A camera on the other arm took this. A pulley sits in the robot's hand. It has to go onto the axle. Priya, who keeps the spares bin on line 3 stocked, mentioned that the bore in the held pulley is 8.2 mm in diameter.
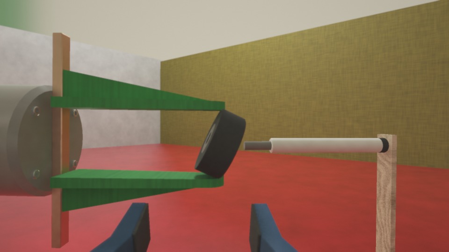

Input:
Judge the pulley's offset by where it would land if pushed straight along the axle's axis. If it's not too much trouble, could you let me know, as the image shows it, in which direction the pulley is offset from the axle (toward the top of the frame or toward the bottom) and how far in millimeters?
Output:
Toward the bottom of the frame, 2 mm

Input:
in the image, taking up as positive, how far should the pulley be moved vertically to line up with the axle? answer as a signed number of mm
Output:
+2 mm

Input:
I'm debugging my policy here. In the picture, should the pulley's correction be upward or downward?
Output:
Upward

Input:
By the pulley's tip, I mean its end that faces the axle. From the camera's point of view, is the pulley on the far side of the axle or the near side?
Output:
The near side

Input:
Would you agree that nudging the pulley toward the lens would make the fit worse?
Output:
Yes

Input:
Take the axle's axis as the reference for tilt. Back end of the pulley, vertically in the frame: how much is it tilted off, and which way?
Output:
24°, up

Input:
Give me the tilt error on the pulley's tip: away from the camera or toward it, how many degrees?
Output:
Away from the camera, 4°

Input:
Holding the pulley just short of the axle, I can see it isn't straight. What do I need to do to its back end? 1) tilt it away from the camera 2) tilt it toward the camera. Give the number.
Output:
1
